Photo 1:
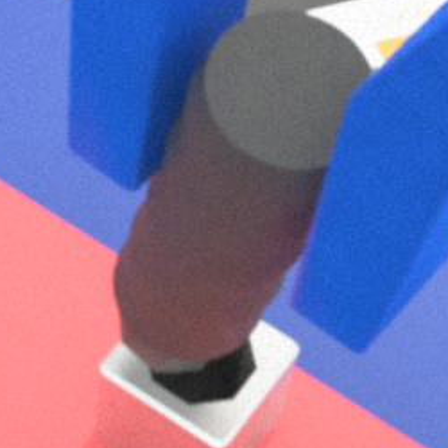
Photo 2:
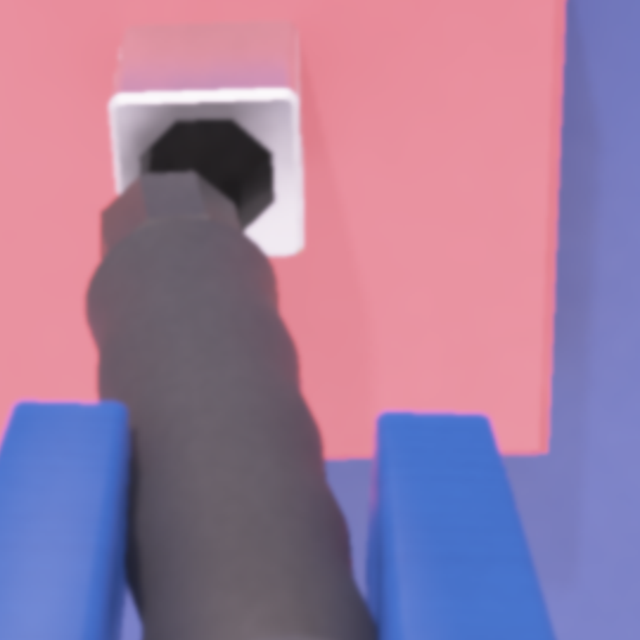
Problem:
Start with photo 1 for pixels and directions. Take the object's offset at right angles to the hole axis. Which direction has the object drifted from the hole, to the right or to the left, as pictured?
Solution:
It has drifted to the left.

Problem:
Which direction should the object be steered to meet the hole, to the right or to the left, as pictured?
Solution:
It should be steered to the right.

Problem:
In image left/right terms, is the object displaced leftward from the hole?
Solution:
Yes

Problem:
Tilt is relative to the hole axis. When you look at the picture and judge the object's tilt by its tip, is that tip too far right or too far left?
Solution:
The tip is too far left.

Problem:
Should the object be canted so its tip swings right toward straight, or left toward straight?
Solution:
Right

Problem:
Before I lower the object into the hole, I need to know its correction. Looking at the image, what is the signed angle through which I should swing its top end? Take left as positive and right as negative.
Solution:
7°

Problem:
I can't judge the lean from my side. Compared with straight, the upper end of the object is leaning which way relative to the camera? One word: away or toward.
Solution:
toward

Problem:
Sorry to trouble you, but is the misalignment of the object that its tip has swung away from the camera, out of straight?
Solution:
Yes

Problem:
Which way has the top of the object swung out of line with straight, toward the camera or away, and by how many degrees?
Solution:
Toward the camera, 9°
